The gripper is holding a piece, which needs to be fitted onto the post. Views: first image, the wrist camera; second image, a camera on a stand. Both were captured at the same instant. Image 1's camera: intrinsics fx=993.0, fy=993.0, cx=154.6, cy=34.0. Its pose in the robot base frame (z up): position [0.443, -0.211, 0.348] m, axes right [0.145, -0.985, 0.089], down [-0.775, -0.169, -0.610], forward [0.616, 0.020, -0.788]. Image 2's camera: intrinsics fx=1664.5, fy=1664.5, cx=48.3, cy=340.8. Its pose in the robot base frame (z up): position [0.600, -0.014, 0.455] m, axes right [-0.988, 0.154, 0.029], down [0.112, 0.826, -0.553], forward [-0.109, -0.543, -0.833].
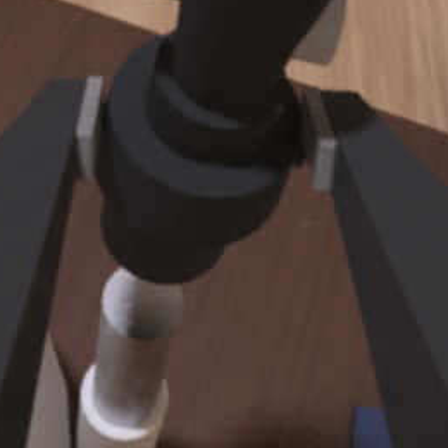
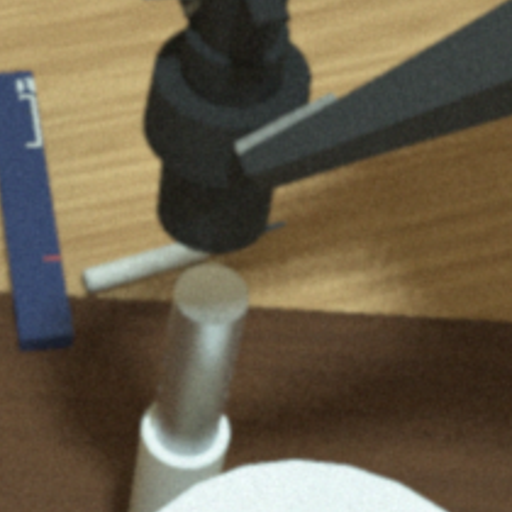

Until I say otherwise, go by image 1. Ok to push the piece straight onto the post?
No. Tilt the piece's top 4 deg left, pivoting on its lower end. Shift the piece 1 mm left and 3 mm to the near side. Then guide it straight on.
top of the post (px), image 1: (143, 300)
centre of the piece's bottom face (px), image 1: (163, 224)
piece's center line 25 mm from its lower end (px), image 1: (190, 155)
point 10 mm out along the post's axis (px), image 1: (147, 279)
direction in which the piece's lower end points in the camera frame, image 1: [-0.16, 0.60, 0.79]
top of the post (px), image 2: (211, 294)
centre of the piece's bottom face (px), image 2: (212, 212)
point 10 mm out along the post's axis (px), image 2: (216, 267)
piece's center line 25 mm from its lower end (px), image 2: (224, 125)
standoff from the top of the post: 28 mm
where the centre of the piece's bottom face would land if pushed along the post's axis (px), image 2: (198, 291)
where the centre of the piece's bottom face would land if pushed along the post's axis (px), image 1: (150, 288)

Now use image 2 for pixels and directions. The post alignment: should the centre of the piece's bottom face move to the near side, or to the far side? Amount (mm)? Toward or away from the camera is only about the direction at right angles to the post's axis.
0 mm

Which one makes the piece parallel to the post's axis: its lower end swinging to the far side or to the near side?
far side

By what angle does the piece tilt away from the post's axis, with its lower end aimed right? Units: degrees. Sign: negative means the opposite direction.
1
